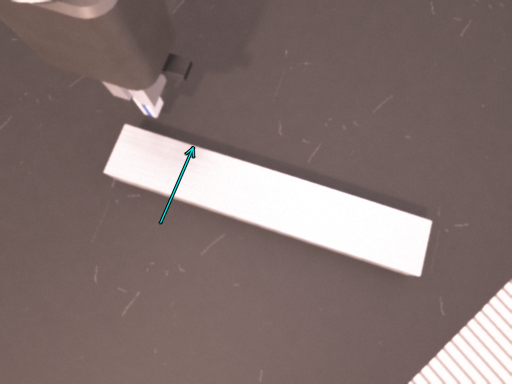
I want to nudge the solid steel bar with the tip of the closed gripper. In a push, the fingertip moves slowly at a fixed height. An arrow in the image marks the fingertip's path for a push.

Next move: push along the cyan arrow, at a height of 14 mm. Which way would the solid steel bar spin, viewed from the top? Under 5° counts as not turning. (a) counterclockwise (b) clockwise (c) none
b
